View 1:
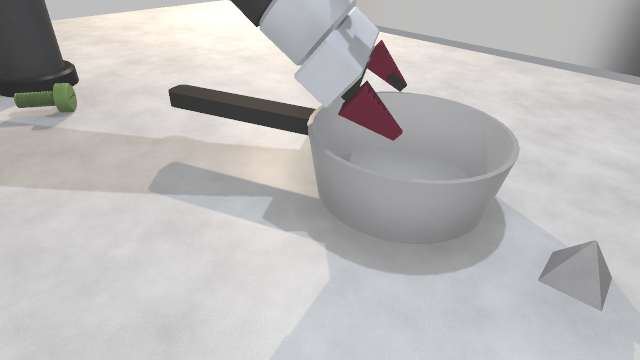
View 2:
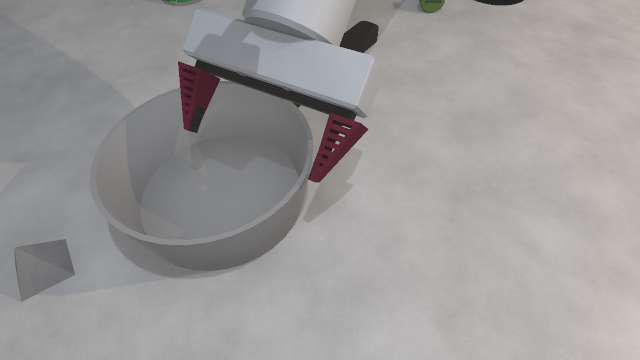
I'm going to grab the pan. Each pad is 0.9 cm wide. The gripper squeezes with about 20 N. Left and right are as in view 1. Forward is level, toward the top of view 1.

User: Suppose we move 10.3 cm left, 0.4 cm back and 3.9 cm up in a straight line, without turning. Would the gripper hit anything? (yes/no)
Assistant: no
